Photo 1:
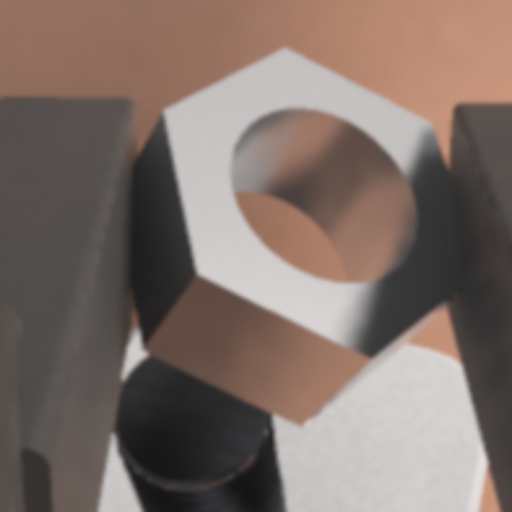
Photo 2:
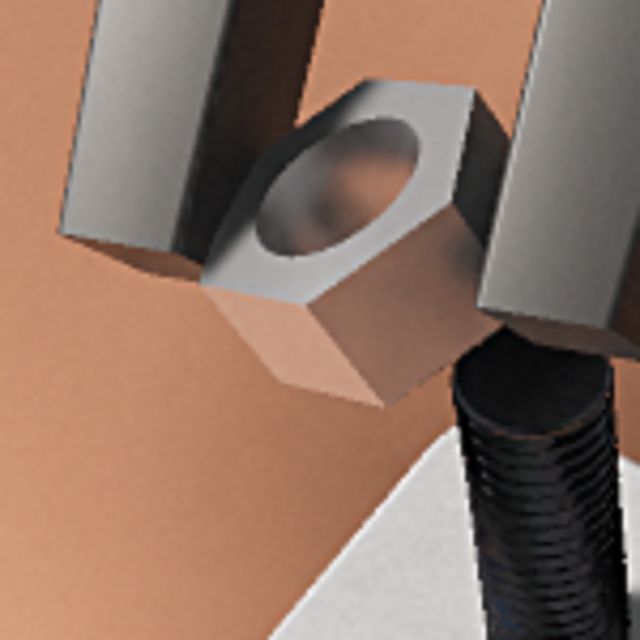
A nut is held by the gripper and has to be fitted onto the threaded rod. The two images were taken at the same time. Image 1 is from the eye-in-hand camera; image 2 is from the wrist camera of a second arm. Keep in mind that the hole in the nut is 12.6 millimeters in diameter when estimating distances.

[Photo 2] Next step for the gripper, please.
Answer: Swing the nut's upper end 24 degrees to the right and 12 degrees nearer to the camera, pivoting on its lower end. Move the nut 7 mm to the right and 1 mm further from the camera. Then slide it straight on.
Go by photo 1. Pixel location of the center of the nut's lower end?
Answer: [262, 271]
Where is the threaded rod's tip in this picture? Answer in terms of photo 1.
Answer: [190, 409]
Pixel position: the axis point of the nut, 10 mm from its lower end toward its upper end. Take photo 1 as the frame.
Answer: [324, 193]
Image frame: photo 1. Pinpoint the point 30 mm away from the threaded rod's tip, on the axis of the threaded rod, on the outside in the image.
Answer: [128, 171]
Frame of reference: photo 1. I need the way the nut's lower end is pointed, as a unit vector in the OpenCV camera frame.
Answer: [-0.37, 0.57, 0.73]
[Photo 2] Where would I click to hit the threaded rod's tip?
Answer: [531, 368]
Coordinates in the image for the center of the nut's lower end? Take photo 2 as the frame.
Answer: [415, 289]
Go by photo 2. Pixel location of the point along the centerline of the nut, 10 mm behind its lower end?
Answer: [338, 188]
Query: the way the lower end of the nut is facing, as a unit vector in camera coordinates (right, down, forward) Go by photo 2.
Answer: [0.50, 0.68, 0.54]
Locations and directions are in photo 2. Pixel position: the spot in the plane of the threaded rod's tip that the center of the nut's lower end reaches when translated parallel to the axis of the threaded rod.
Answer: [432, 395]
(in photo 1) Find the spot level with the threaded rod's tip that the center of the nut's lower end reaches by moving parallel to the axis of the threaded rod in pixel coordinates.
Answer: [273, 353]
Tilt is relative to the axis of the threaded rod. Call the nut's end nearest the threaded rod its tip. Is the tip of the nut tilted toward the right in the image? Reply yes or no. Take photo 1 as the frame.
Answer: no
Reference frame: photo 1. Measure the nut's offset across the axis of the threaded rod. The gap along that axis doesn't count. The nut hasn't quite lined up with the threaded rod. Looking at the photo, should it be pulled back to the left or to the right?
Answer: It should be pulled back to the left.
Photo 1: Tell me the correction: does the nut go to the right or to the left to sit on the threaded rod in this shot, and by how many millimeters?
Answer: To the left, 7 millimeters
